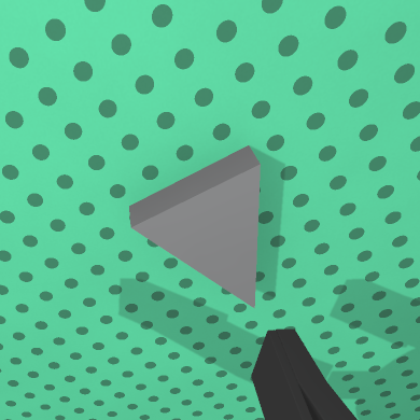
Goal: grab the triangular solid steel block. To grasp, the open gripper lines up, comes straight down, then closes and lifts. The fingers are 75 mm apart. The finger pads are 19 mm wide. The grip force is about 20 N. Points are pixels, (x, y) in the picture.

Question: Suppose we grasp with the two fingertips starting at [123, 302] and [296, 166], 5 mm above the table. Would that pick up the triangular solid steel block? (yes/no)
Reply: yes
